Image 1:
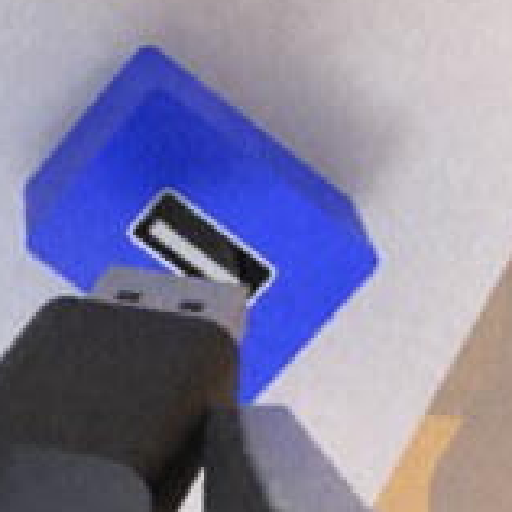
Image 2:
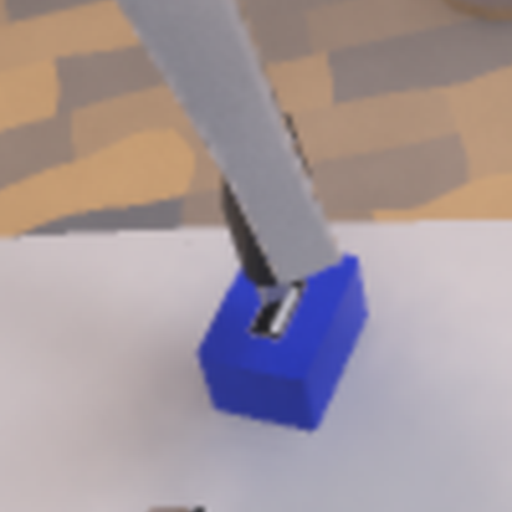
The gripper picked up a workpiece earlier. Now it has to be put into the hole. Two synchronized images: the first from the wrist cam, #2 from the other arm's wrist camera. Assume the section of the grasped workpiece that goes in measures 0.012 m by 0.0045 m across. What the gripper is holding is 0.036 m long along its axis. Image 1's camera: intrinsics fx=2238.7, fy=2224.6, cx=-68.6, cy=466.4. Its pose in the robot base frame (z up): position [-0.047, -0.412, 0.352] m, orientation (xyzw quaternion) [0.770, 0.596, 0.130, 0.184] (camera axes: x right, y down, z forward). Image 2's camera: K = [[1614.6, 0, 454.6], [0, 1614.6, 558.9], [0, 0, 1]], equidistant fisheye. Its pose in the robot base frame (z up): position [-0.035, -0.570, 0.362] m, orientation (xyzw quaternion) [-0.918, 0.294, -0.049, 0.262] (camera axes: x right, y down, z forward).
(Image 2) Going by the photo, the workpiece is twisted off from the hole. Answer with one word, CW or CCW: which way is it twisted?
CCW

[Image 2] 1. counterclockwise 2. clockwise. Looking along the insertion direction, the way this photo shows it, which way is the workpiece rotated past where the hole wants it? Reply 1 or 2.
1

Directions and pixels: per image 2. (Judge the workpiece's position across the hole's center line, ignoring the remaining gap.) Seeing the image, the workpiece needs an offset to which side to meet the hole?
The right

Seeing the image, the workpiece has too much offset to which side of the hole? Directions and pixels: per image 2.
The left

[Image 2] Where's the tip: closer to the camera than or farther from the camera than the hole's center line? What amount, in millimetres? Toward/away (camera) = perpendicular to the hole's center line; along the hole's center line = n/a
3.4 mm closer

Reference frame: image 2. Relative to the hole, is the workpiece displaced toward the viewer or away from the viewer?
Toward the viewer

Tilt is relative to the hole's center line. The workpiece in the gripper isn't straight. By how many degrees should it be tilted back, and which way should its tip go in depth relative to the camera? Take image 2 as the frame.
20°, tip toward the camera

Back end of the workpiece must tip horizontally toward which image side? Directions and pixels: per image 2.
Left
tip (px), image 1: x=177, y=297
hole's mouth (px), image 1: x=202, y=252
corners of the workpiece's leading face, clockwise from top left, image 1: x=109, y=262, x=249, y=284, x=246, y=333, x=107, y=311
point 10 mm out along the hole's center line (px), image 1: x=213, y=294
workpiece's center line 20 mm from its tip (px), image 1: x=106, y=405
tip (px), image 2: x=264, y=267
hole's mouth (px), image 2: x=278, y=306
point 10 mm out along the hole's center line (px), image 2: x=269, y=265
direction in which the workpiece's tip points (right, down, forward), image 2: [-0.12, 0.23, 0.97]
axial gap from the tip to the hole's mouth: 13.6 mm
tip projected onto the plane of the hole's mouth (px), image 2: x=278, y=322
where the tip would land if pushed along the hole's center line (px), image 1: x=165, y=241
